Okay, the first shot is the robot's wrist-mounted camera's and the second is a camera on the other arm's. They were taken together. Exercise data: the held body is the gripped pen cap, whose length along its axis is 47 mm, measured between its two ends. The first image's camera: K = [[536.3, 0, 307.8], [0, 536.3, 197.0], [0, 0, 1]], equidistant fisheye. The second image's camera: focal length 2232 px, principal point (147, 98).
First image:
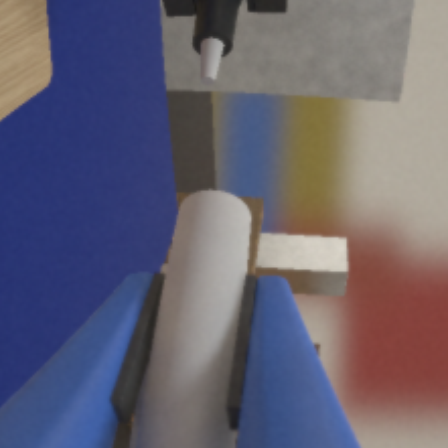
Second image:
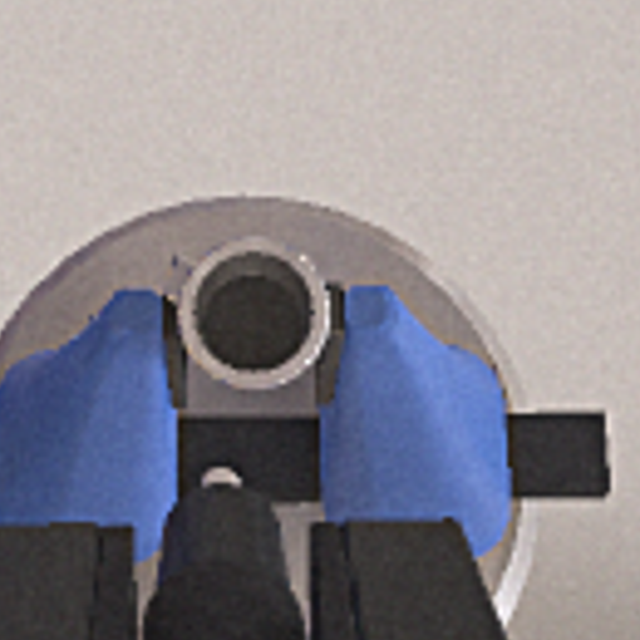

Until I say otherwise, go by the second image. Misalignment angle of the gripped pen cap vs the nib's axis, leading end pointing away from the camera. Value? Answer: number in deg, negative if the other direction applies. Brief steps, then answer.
Leading end at (253, 312)
30 mm back along its center line: (252, 322)
If it were straight, that would be at (247, 216)
The difference has a component of 100.9 px further from the camera
At about 9.52 px/mm, that's 100.9 / 9.52 = 10.6 mm
Its tail end leans asin(10.6 / 30) = 21° that way, so its leading end points nearer to the camera
Answer: -21

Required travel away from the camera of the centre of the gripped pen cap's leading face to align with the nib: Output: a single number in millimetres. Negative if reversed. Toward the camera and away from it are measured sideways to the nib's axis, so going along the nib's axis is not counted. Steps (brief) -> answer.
The second image: leading end at (253, 312), nib at (220, 485)
The first image: leading end at (215, 215), nib at (207, 81)
Let g be the gap along the axis, d the offset away from the second image's camera, and s the offset to the right in the second image
s ≈ 3.2 mm
In the second image it looks 14.9 mm out along the axis: 0.39 g - 0.92 d + 0.02 s = 14.9
In the first image it looks 24.0 mm out along the axis: 0.8 g - 0.59 d - 0.13 s = 24.0
Solving: g = 27.1 mm, d = -4.6 mm
Answer: +4.6

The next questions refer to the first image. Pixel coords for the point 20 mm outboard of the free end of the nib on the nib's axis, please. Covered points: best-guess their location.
(197, 168)

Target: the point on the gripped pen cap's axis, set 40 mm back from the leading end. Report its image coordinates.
(188, 423)

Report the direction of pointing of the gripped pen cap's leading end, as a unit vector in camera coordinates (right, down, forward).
[-0.01, -0.70, 0.72]

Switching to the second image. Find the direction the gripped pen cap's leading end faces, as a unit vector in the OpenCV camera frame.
[-0.04, -0.13, -0.99]

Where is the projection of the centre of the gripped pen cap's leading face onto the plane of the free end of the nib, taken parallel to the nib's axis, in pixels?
(261, 427)

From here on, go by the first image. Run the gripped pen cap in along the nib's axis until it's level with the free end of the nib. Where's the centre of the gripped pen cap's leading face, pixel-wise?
(225, 94)
